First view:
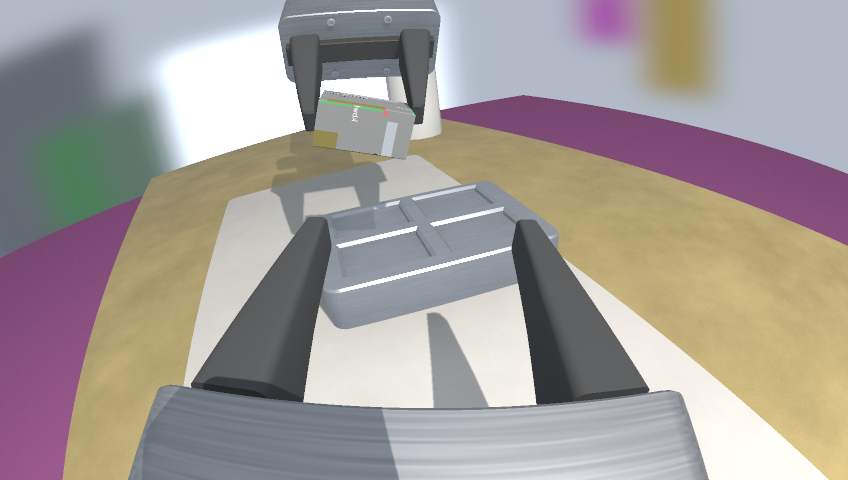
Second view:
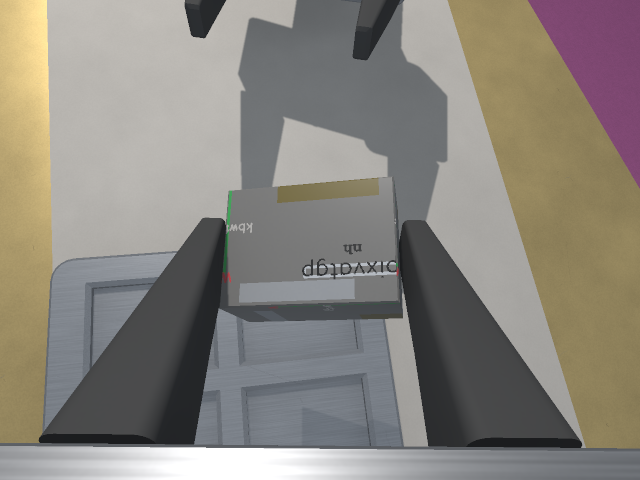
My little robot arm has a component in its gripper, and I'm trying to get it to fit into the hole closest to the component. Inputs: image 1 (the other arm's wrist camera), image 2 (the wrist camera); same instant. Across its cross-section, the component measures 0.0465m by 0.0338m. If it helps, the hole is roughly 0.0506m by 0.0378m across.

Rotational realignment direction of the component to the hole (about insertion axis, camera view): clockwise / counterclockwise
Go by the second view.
counterclockwise
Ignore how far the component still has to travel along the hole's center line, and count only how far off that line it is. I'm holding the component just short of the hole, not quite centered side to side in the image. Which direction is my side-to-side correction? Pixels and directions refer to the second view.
Leftward.
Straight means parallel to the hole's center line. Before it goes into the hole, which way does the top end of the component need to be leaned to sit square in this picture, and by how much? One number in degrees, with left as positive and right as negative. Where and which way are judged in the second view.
-19°
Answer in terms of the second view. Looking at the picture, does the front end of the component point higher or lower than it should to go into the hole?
lower
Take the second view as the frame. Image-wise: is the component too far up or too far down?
Too far up
